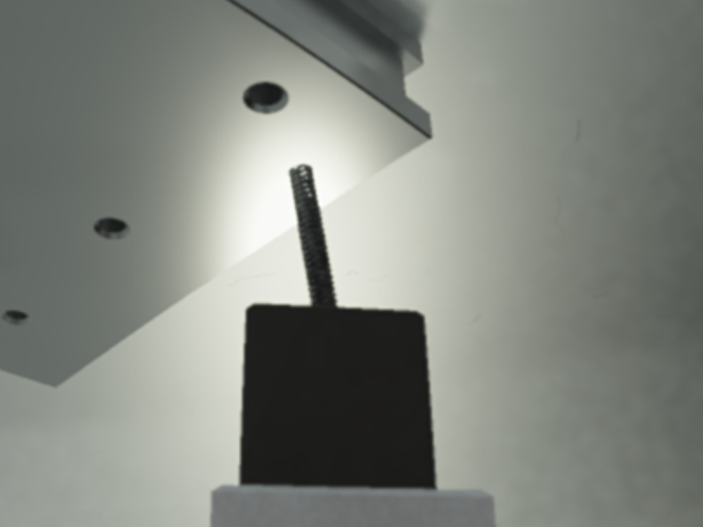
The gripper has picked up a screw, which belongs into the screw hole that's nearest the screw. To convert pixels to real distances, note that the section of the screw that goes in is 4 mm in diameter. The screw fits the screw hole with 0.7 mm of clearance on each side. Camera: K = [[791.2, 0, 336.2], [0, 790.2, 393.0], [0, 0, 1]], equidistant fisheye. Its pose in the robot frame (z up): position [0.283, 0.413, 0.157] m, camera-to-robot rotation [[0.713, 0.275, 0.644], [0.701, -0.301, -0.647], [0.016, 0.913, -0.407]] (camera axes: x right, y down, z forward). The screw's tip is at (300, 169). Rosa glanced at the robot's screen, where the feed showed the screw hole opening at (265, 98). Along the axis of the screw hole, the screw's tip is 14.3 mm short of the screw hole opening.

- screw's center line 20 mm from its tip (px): (323, 297)
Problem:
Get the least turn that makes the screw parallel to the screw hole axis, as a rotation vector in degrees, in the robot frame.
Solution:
[-2, -15, 0]
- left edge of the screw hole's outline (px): (248, 97)
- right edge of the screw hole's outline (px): (283, 98)
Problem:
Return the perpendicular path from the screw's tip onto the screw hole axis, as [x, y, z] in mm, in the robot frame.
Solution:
[-4.3, -3.4, 0.0]
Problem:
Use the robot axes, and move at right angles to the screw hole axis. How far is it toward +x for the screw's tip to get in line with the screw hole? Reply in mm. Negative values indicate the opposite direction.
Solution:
-4.3
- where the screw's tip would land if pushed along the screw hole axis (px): (301, 100)
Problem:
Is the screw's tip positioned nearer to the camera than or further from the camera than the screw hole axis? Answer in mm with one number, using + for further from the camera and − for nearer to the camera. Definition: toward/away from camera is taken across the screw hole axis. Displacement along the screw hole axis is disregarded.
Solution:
0.2
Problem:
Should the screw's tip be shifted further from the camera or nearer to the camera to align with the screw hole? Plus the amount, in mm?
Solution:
nearer, 0.2 mm
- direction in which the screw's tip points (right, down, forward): [-0.17, -0.96, 0.20]
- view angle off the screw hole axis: 45°
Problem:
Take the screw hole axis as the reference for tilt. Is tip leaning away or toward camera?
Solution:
toward
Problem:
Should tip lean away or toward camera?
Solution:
away
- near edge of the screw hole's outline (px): (266, 85)
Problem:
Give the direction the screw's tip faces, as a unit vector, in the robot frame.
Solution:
[-0.26, 0.04, -0.97]
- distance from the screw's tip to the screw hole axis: 5.5 mm
